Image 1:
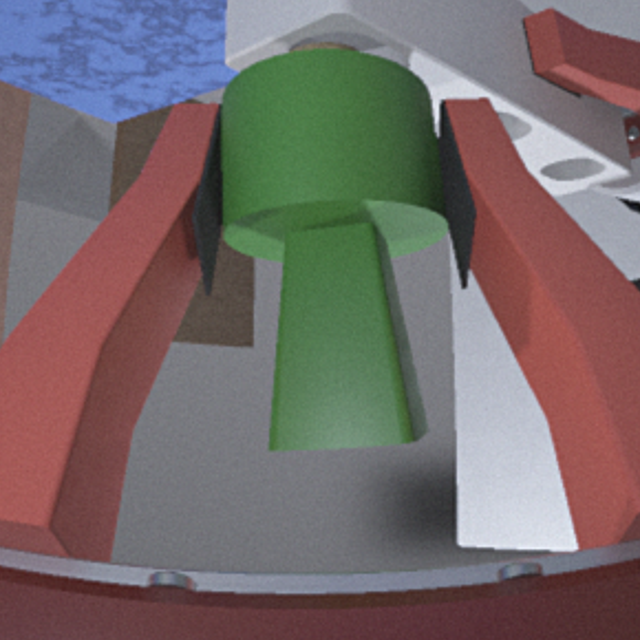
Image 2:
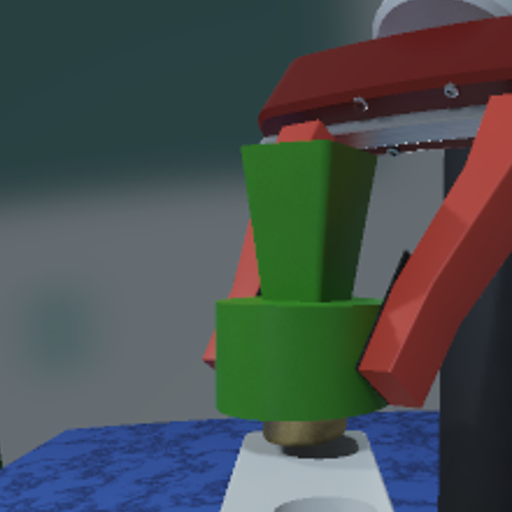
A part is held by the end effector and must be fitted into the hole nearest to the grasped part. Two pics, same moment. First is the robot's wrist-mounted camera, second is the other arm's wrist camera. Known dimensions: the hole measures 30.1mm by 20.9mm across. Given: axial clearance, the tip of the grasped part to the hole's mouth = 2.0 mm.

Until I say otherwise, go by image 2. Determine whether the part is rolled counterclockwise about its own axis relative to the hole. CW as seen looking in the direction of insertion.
no
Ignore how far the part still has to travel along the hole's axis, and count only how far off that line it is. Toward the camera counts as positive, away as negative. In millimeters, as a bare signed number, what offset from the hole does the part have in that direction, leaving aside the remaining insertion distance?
-3.6
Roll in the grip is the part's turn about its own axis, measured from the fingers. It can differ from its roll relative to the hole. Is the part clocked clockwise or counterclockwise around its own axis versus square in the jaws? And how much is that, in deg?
counterclockwise, 11.8°
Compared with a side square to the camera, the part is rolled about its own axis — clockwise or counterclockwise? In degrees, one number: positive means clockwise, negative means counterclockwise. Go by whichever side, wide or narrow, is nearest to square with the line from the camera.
28.5
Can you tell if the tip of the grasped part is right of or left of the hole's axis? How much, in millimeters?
left, 3.8 mm
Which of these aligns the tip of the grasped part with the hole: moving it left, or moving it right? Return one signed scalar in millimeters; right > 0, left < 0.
3.8
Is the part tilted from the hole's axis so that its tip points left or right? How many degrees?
left, 1.7°
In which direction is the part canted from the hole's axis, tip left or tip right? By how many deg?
left, 1.7°
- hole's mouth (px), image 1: (350, 61)
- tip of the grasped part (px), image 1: (326, 70)
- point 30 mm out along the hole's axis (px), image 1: (357, 194)
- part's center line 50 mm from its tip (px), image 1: (343, 301)
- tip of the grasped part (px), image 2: (305, 435)
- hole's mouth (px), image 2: (319, 445)
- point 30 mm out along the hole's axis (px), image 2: (318, 335)
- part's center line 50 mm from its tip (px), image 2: (308, 252)
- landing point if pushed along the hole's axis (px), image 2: (305, 442)
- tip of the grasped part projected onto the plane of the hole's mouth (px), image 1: (326, 62)
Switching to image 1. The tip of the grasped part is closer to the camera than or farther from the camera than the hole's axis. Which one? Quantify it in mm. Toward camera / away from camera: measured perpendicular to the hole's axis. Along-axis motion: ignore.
closer, 0.4 mm
